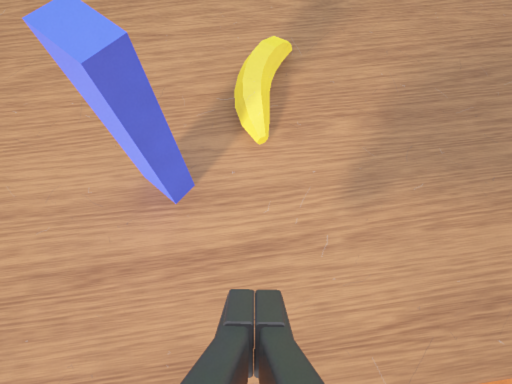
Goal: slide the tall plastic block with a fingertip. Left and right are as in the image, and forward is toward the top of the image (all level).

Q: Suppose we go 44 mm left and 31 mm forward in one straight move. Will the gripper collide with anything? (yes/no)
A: no
